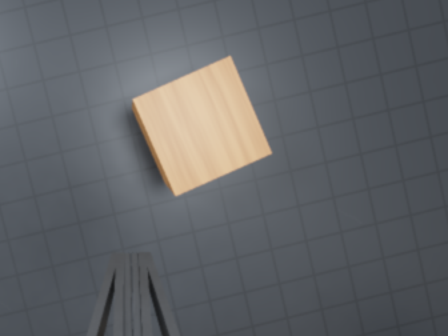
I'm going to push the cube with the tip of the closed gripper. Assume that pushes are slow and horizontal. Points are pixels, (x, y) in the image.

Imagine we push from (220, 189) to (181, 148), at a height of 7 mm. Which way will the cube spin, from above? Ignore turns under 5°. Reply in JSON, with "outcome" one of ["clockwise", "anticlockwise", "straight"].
{"outcome": "clockwise"}
